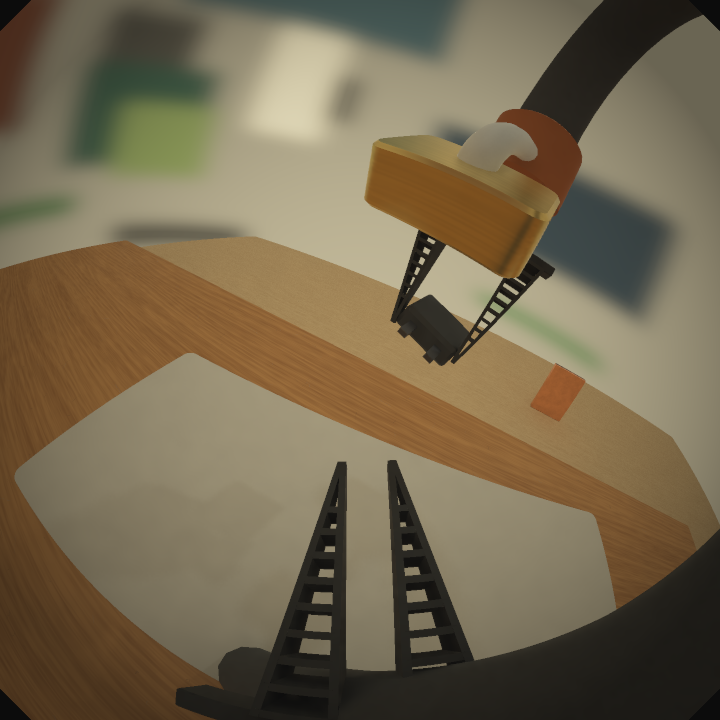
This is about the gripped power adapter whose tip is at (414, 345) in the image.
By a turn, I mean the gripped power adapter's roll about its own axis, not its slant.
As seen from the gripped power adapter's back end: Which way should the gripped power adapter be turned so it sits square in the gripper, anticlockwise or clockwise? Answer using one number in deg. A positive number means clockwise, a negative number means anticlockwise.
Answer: 13

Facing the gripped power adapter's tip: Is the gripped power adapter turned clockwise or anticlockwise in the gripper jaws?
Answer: Clockwise

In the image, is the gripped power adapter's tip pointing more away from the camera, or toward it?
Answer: Toward
